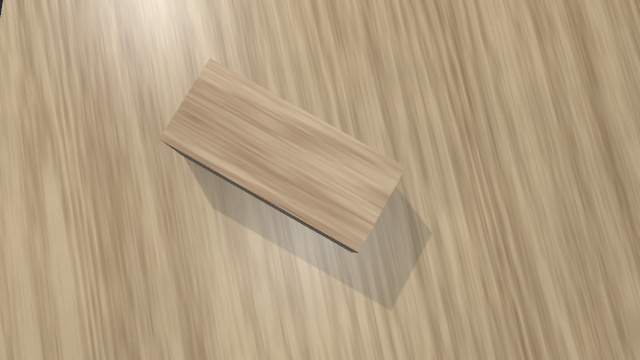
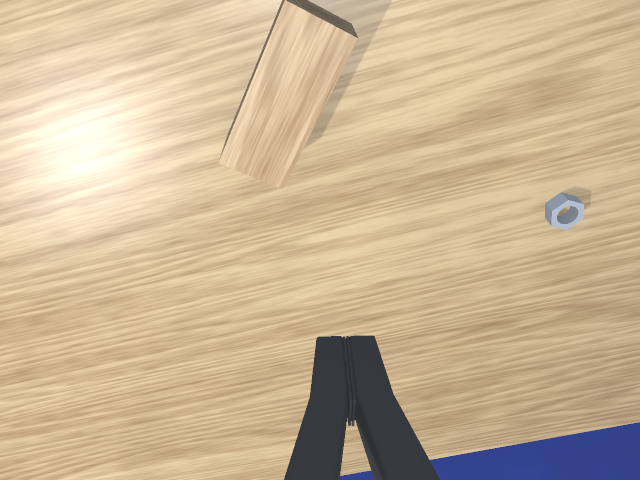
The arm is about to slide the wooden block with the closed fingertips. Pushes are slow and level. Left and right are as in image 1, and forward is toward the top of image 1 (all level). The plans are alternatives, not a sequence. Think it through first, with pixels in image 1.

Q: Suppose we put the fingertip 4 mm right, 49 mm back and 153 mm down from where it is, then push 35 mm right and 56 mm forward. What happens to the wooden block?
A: Center of mass: (285, 161)
Path: (241, 338) to (334, 187)
Looking along the push, its line passes 22 mm right of the center of mass.
Pushing on the right turns it counterclockwise.
Answer: It slides, and turns counterclockwise by about 30° (seen from above).

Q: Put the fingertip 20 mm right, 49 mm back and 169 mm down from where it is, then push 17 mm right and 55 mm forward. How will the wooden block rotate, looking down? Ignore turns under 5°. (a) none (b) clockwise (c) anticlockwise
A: Center of mass: (285, 161)
Path: (289, 330) to (329, 195)
Looking along the push, its line passes 21 mm right of the center of mass.
Pushing on the right turns it counterclockwise.
Answer: c

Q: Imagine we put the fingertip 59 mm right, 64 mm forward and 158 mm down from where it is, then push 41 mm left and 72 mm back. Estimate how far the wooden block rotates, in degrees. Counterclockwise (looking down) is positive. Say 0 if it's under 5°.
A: Center of mass: (285, 161)
Path: (382, 53) to (282, 227)
Looking along the push, its line passes 12 mm left of the center of mass.
Pushing on the left turns it clockwise.
Answer: -56

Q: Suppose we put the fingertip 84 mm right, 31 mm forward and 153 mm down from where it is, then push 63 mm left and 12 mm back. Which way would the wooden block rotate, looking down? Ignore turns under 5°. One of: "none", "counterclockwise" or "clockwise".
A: Center of mass: (285, 161)
Path: (450, 128) to (291, 158)
The line of the push goes through the center of mass.
The fingertip meets that side 50° from head-on, so it slides along it, and the force ends up left of the center of mass.
That turns it clockwise.
Answer: clockwise
